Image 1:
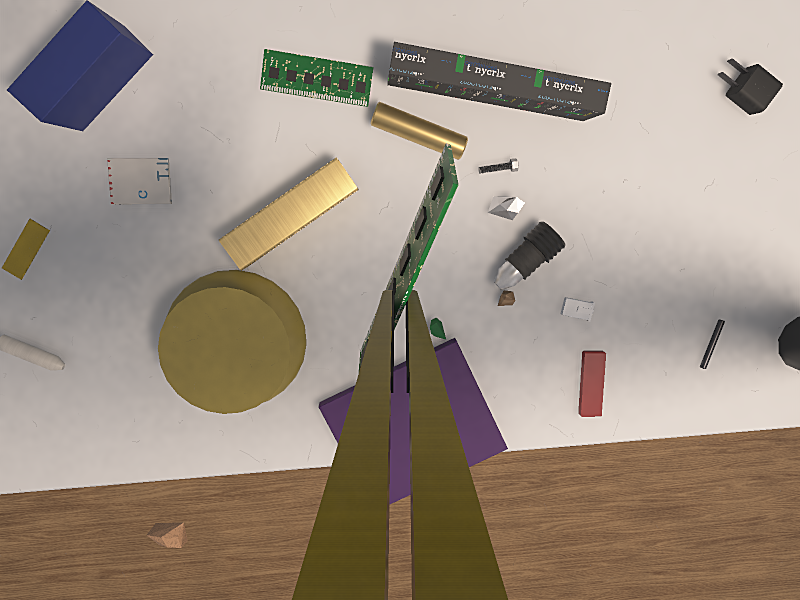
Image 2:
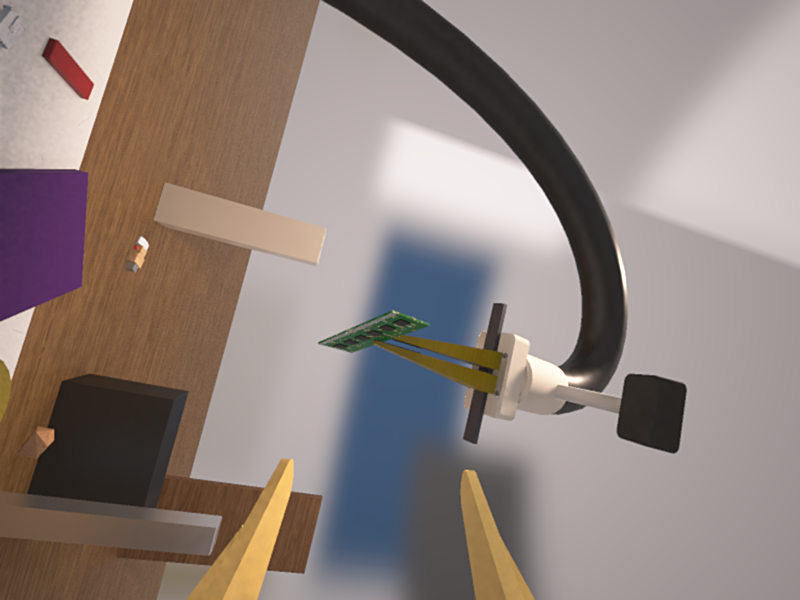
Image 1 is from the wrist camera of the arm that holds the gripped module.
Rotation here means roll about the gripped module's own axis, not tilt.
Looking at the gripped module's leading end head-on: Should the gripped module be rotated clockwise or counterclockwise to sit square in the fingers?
Clockwise
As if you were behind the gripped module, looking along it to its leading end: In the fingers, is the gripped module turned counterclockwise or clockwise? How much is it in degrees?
19.7 degrees clockwise
